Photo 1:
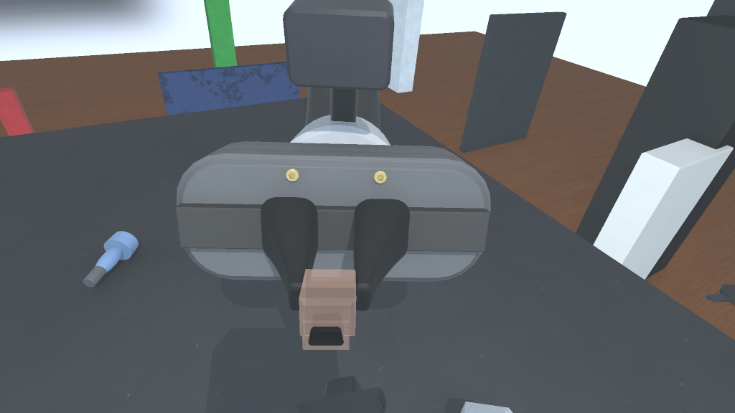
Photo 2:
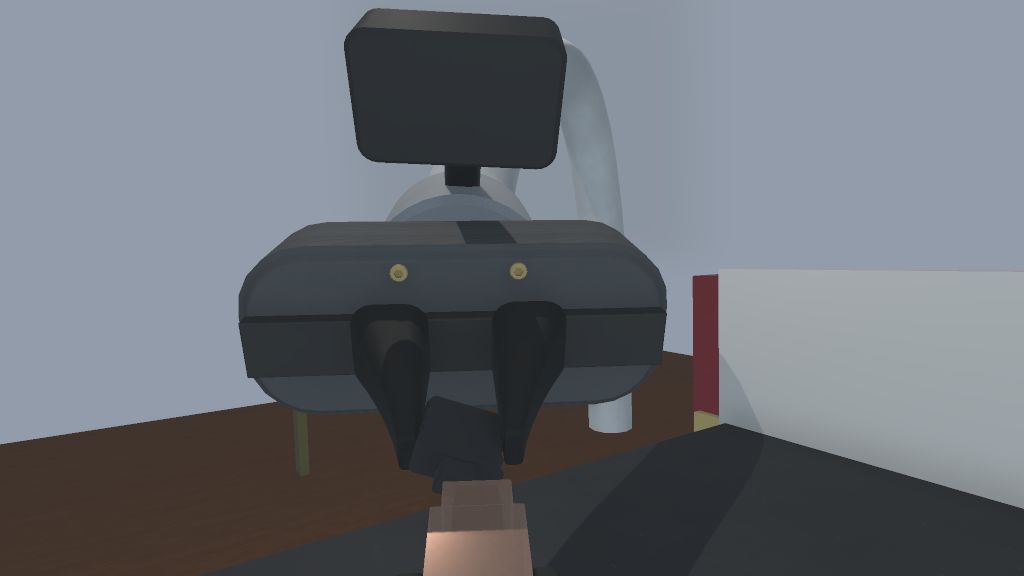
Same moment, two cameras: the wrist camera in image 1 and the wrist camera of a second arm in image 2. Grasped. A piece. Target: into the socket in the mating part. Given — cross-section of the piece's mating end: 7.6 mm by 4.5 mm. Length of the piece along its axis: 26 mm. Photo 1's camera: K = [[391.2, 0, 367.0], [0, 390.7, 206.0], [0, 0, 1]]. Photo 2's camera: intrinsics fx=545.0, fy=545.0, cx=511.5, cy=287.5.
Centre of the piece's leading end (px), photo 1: (343, 385)
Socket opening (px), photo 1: (325, 336)
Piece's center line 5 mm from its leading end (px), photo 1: (341, 404)
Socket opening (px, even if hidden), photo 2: (477, 498)
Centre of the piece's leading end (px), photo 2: (454, 487)
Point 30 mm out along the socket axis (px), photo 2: (476, 399)
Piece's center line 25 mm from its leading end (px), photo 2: (463, 417)
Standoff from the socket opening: 9.2 mm
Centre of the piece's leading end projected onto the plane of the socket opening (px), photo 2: (452, 525)
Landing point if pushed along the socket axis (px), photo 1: (343, 356)
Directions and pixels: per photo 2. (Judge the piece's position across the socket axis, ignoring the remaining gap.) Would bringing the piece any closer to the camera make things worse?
No
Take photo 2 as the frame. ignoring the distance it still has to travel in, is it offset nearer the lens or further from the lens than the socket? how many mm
further from the lens, 5.7 mm
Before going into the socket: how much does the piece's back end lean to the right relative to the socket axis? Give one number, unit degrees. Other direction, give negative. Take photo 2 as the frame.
3
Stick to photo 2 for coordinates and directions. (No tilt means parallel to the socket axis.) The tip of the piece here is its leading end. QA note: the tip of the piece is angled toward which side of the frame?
Left
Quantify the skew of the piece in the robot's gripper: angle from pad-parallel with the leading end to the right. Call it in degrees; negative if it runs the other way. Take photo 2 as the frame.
-4
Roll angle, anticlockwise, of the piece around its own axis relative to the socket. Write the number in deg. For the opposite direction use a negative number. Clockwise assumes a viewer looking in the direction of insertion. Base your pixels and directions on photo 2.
18
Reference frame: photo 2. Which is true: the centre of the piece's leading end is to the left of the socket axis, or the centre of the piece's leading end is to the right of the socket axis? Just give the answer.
Left
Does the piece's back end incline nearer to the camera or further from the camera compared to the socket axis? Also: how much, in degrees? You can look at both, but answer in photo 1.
Further, 4°
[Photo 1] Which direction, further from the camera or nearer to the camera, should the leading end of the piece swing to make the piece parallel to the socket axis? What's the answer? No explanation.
Further
